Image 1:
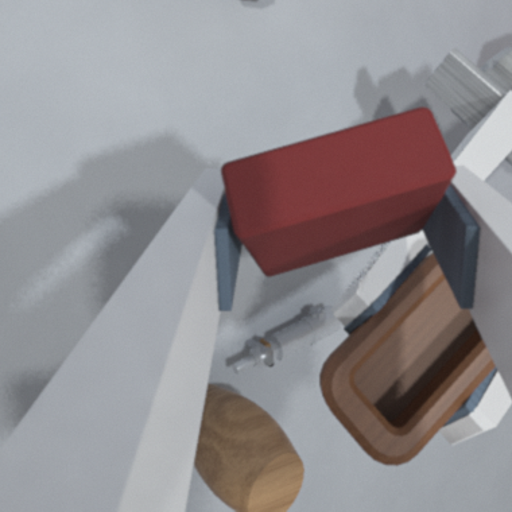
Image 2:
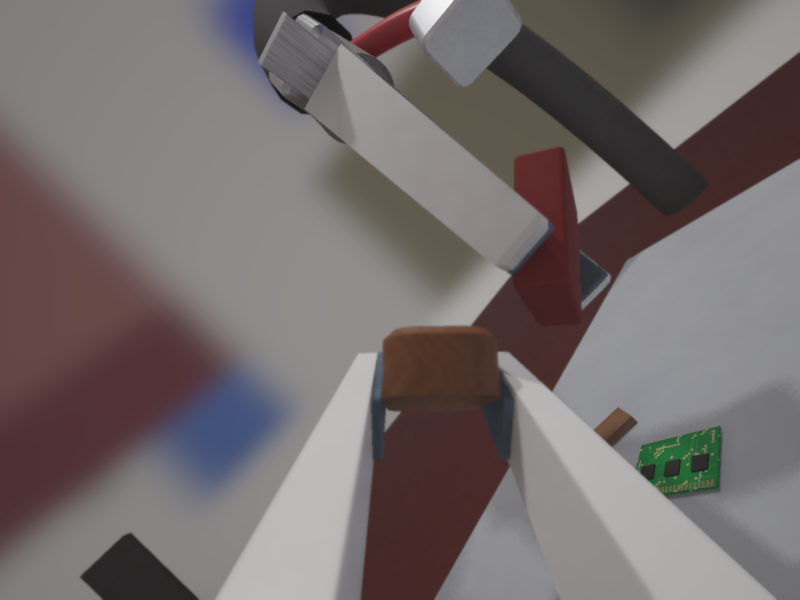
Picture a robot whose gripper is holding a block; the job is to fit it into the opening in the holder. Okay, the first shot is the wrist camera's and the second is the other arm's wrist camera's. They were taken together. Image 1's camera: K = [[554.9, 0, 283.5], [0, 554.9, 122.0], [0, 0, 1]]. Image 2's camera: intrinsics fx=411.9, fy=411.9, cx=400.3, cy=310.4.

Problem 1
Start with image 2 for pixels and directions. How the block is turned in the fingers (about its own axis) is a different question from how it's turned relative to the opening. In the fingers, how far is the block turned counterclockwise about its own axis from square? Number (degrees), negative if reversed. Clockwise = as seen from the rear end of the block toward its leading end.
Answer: +14.8
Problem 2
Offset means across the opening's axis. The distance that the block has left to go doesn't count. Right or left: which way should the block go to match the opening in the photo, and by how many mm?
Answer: Left, 33.7 mm
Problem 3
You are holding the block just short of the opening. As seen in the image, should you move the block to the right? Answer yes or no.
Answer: No
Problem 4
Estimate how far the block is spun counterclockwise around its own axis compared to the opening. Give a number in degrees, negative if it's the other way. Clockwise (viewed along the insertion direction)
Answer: -27.2
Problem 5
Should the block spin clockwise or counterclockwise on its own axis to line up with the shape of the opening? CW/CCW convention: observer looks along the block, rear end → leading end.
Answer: Counterclockwise
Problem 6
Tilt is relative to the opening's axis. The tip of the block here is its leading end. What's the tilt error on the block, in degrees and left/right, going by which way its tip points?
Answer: 5.4° left
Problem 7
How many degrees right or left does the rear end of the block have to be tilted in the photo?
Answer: 5.4° left.
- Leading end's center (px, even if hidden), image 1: (335, 227)
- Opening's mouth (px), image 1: (432, 342)
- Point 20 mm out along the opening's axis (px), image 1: (455, 345)
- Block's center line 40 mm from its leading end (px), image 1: (336, 170)
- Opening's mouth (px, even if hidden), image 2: (434, 347)
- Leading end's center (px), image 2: (551, 308)
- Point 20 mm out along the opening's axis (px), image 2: (432, 282)
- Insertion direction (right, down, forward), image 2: [0.01, 0.95, -0.30]
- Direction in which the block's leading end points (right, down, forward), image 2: [-0.09, 0.95, -0.30]
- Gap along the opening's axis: 11.4 mm
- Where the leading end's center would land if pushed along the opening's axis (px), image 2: (555, 346)
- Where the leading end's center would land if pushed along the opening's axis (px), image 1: (332, 235)
